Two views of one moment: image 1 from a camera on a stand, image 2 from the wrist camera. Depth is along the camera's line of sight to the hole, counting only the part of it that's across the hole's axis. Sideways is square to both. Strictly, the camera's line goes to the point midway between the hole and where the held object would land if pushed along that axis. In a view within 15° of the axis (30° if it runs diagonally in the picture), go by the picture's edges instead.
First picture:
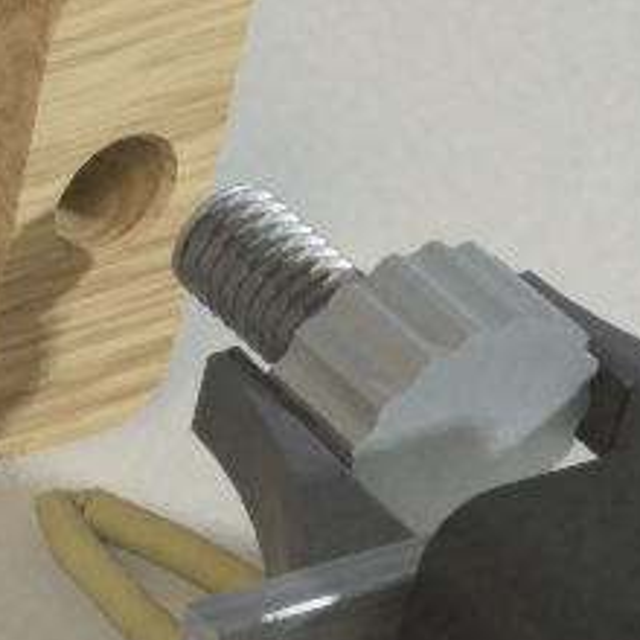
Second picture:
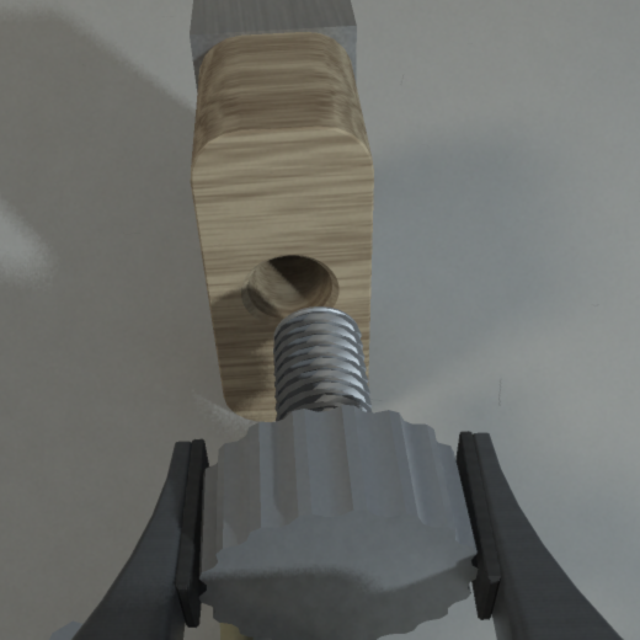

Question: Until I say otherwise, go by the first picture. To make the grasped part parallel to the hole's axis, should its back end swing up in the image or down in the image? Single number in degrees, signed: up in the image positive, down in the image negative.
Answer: 1

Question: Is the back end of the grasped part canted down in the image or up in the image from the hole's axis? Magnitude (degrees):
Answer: 1° down

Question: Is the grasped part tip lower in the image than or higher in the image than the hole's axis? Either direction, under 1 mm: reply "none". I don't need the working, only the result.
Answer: higher

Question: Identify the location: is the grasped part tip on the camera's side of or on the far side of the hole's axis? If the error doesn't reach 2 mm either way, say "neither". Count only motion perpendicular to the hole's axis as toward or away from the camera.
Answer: neither

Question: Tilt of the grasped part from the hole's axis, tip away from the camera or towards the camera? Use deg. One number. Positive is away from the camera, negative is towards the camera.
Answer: -1

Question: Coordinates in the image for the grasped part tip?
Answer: (220, 233)

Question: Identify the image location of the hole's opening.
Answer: (115, 199)

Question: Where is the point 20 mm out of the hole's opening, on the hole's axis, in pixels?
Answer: (211, 282)

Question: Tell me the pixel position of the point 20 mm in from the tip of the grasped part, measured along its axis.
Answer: (320, 323)

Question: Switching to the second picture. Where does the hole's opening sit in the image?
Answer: (290, 292)

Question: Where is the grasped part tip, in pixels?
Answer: (316, 335)

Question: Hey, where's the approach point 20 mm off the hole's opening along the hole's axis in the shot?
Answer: (295, 368)

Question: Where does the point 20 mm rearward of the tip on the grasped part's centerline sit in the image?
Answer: (325, 426)

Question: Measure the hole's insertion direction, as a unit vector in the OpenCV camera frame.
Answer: [-0.06, -0.66, 0.75]

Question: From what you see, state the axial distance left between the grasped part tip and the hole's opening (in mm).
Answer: 15.3

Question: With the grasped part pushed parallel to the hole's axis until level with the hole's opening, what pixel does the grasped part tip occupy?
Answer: (311, 278)

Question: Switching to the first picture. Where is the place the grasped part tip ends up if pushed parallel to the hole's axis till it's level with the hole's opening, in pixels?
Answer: (146, 170)
